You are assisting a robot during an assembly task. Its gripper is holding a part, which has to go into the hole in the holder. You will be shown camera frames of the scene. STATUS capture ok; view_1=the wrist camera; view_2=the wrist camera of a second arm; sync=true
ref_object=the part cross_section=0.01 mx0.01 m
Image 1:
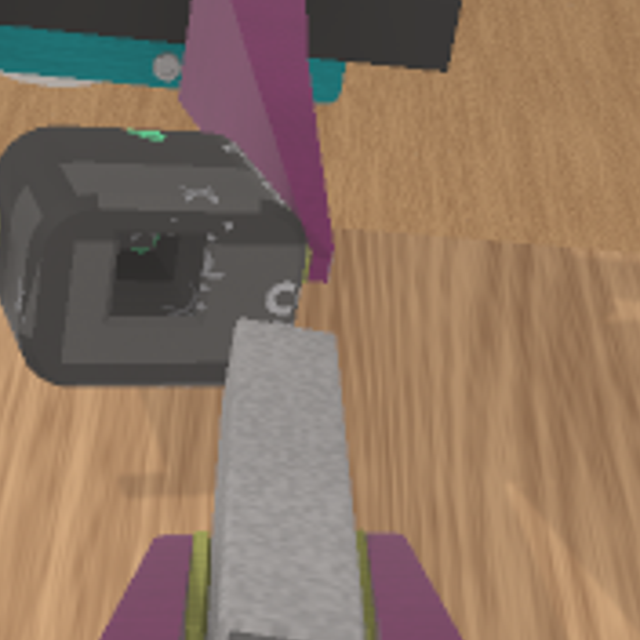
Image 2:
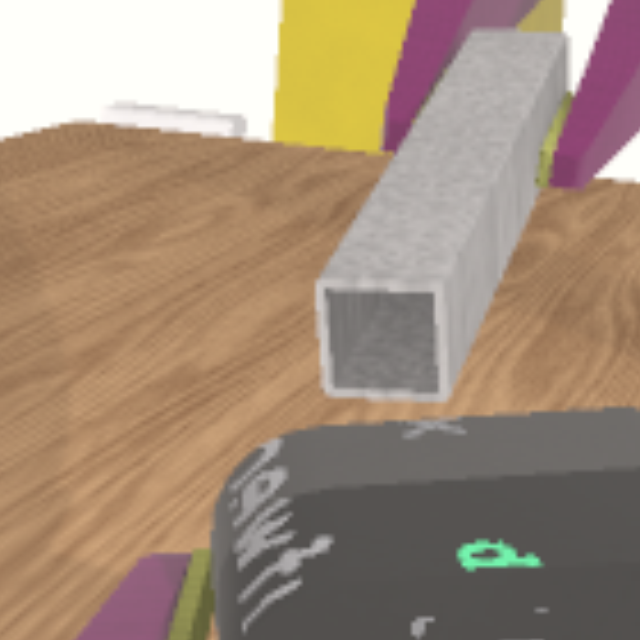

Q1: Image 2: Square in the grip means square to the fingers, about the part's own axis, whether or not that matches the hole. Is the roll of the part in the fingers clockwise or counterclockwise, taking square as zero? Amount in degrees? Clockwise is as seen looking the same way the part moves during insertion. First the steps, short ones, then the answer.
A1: Across its tip, its midline runs from (318, 338) to (446, 344)
Square in the fingers, that would run from (318, 327) to (446, 354)
So it's rolled about 10° clockwise
=> 10° clockwise

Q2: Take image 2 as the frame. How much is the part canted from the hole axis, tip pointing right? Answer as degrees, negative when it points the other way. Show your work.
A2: Tip at (382, 341)
50 mm back along its center line: (500, 115)
If it were straight, that would be at (330, 163)
The difference has a component of 176.2 px right
At about 10.36 px/mm, that's 176.2 / 10.36 = 17.0 mm
Its rear end leans asin(17.0 / 50) = 20° that way, so its tip points left
=> -20

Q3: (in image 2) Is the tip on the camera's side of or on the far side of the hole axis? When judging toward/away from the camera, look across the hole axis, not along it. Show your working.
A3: Image 2: tip at (382, 341), hole at (490, 546)
Image 1: tip at (278, 372), hole at (160, 279)
Let g be the gap along the axis, d the offset away from image 2's camera, and s the offset to the right in image 2
s ≈ -2.9 mm
In image 2 it looks 17.3 mm out along the axis: 0.46 g - 0.89 d - 0.02 s = 17.3
In image 1 it looks 14.0 mm out along the axis: 0.49 g + 0.55 d - 0.68 s = 14.0
Solving: g = 29.3 mm, d = -4.2 mm
=> Camera's side

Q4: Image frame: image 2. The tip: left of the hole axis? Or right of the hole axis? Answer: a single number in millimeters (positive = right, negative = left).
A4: -2.9

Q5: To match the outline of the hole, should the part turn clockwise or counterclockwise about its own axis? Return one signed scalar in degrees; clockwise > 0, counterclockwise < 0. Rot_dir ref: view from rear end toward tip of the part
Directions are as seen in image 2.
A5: -2
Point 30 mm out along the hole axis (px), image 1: (237, 406)
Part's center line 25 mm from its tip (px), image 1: (279, 475)
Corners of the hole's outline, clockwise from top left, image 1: (121, 236), (210, 238), (197, 320), (110, 319)
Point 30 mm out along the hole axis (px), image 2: (433, 377)
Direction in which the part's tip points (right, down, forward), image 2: [-0.19, 0.45, -0.87]
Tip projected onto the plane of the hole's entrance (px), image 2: (429, 501)
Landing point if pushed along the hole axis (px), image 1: (197, 251)

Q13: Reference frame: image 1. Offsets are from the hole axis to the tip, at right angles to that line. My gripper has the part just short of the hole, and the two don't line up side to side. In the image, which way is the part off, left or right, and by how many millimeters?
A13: Right, 4.4 mm

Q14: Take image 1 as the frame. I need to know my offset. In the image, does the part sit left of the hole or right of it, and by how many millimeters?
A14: Right of it, 4.4 mm
